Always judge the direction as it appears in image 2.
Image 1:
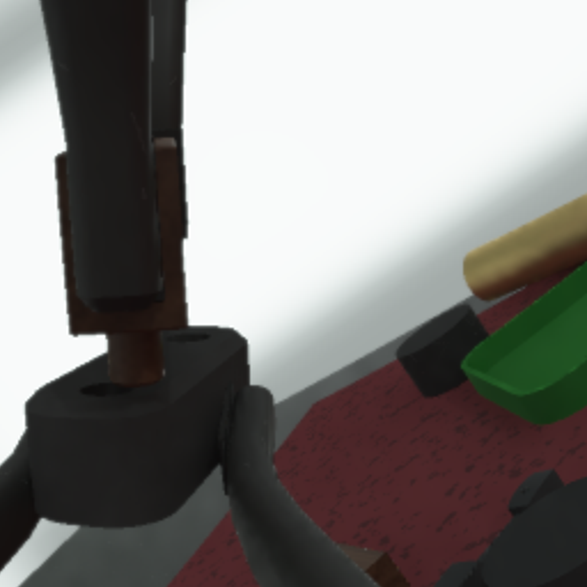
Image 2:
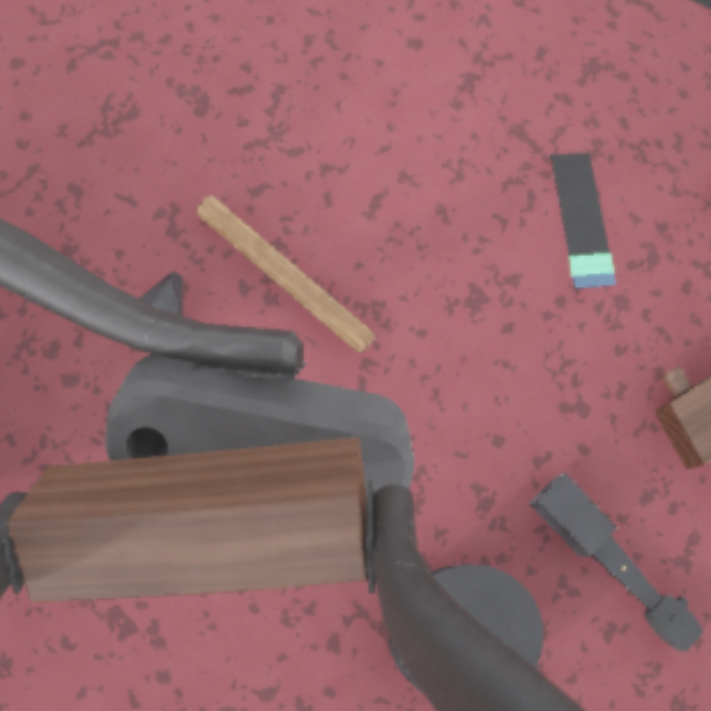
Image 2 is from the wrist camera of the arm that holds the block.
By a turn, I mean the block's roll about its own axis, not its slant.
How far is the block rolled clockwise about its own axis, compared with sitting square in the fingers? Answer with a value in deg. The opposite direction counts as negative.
-4

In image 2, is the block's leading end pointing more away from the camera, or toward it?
Away
